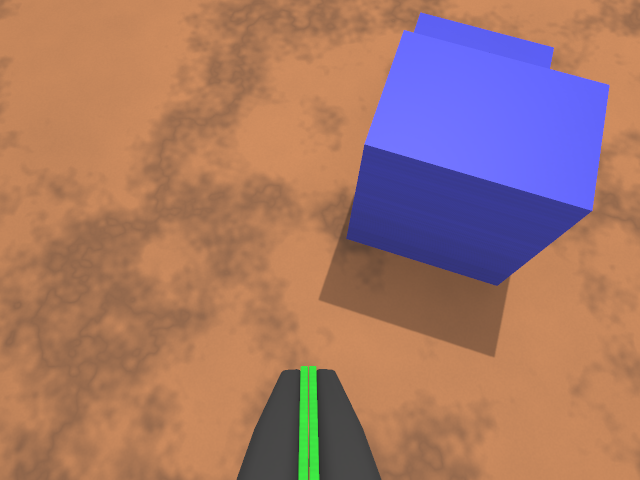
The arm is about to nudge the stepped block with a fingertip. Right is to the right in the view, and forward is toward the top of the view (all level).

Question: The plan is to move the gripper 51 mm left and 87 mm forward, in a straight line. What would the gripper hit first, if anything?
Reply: Nothing

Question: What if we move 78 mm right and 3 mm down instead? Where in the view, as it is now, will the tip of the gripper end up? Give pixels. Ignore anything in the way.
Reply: (625, 386)
